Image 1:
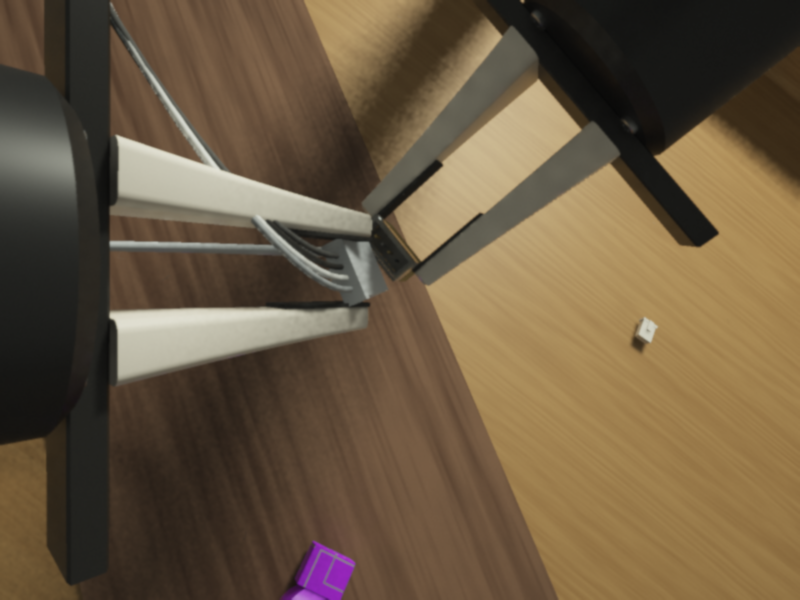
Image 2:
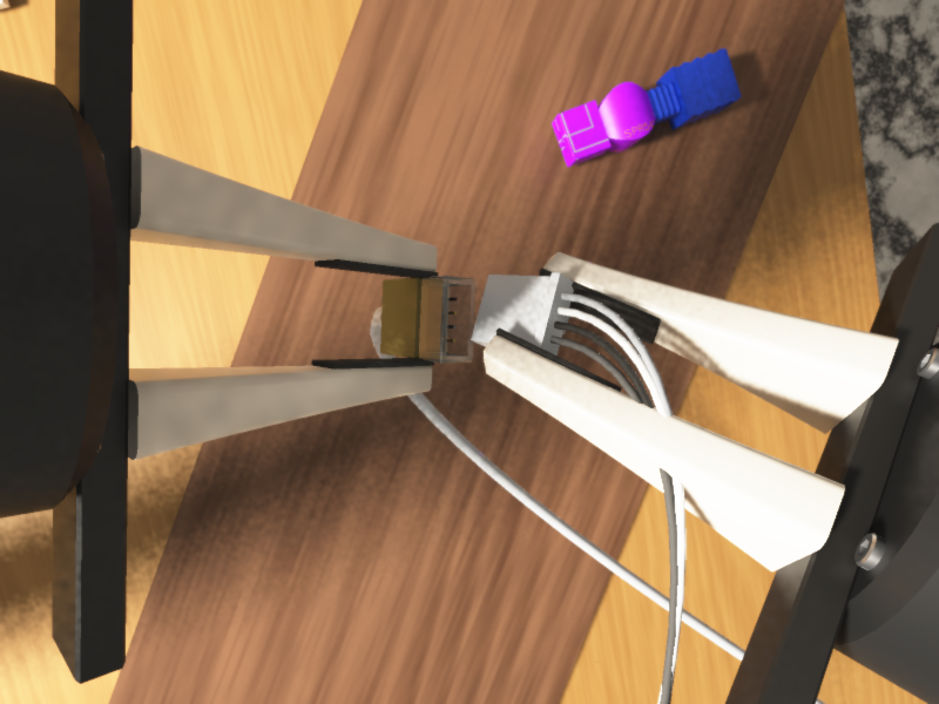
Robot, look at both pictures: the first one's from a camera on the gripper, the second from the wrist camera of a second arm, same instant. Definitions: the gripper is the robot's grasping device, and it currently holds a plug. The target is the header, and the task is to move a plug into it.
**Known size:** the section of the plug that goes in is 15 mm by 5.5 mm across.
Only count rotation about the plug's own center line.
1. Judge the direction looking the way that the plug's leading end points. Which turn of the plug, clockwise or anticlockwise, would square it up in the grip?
Clockwise
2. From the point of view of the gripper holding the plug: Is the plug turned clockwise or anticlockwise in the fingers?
Anticlockwise
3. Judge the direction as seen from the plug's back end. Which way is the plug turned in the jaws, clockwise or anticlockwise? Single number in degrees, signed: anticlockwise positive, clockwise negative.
25
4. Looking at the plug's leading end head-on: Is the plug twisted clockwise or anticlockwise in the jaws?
Clockwise
